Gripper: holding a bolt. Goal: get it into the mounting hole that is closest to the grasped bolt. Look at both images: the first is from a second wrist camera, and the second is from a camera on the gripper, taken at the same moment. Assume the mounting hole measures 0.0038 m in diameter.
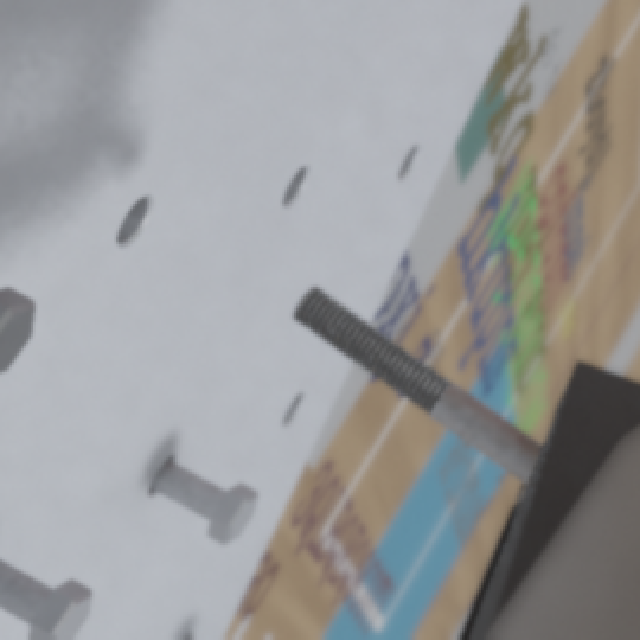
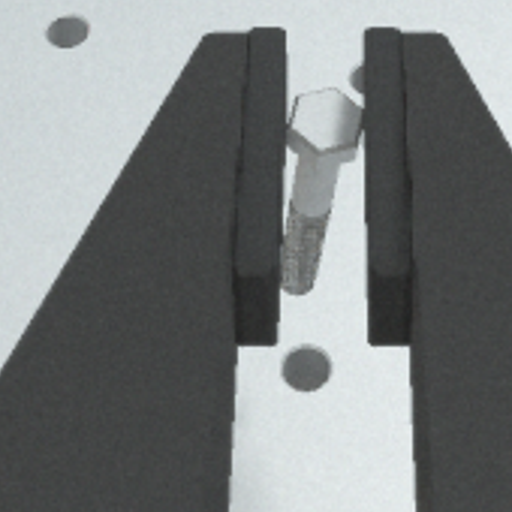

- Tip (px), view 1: (304, 302)
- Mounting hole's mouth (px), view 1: (135, 221)
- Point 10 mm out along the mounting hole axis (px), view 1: (253, 284)
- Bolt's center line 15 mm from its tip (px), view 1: (473, 421)
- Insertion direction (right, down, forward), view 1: [-0.89, -0.44, 0.11]
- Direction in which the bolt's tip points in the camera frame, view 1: [-0.83, -0.55, 0.14]
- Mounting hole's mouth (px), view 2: (306, 367)
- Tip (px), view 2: (296, 278)
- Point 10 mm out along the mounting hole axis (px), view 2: (304, 307)
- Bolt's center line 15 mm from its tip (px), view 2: (315, 179)
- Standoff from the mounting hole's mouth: 13.9 mm
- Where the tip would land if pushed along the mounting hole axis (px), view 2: (299, 365)
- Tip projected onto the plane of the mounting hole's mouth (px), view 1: (139, 214)

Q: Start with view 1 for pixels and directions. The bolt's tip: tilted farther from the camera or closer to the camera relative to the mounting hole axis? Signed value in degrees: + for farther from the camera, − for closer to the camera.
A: 0

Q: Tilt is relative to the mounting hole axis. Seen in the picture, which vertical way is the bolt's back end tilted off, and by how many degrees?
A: Down, 7°

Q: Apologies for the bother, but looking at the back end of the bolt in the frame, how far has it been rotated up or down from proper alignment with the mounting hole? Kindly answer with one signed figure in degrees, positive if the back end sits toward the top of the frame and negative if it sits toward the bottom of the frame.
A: -7°

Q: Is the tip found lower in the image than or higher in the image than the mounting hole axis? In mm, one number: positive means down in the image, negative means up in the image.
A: -0.6
